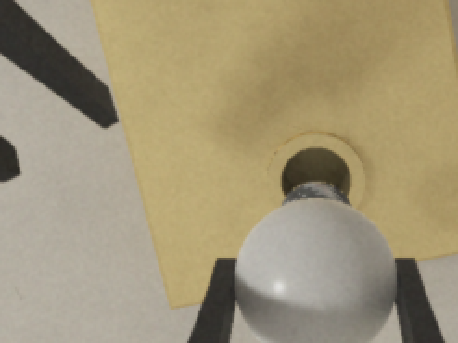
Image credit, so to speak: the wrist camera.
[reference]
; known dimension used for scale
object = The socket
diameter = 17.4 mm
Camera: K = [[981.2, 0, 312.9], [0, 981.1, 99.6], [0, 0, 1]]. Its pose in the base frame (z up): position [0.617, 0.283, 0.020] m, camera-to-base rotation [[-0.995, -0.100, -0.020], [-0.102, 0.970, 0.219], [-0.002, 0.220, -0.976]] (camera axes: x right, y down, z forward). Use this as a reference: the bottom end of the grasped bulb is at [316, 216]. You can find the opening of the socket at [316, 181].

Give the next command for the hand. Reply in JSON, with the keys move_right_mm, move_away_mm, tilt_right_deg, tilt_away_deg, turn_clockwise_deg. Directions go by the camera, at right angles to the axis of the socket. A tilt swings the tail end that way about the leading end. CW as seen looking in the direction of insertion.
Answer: {"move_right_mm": 0.0, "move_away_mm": 0.0, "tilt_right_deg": 0, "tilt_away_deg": 0, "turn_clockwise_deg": 0}

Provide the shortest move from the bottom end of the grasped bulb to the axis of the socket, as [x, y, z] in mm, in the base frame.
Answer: [0.0, 0.0, 0.0]

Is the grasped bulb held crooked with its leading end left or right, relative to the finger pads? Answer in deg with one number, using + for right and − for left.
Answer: 0

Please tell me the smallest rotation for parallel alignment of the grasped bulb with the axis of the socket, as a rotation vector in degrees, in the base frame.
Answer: [0, 0, 0]

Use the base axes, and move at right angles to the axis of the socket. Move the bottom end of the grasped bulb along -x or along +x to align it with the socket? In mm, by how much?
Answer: 0.0 mm
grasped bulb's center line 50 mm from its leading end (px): [315, 312]
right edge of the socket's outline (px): [351, 181]
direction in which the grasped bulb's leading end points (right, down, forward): [0.00, -0.21, 0.98]
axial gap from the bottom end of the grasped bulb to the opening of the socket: 25.7 mm
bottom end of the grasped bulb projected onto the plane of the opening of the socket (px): [316, 181]
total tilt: 0 degrees
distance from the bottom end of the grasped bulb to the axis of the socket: 0.0 mm
